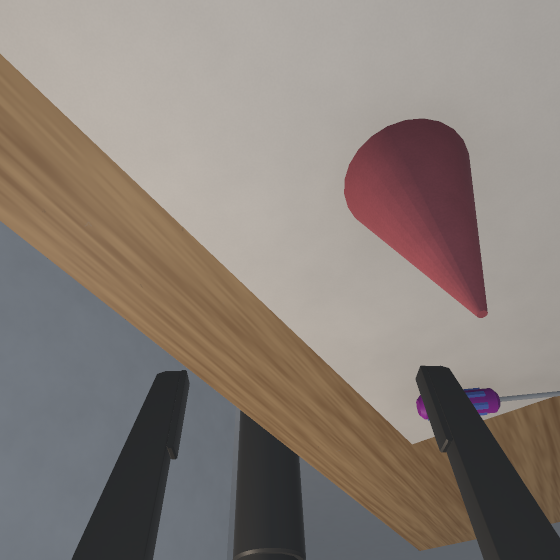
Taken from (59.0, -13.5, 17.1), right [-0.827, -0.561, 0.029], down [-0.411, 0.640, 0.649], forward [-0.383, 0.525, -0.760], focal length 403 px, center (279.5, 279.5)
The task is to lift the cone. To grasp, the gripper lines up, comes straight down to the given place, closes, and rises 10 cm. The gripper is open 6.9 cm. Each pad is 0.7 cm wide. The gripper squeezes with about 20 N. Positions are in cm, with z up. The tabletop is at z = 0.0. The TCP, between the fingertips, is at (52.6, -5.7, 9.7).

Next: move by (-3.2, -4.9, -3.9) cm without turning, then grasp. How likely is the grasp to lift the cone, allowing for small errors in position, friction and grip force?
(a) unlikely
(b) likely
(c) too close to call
c

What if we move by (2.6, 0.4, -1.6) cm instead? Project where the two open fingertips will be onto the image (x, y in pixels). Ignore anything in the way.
(113, 314) and (335, 311)

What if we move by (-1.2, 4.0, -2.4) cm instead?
(180, 386) and (349, 383)
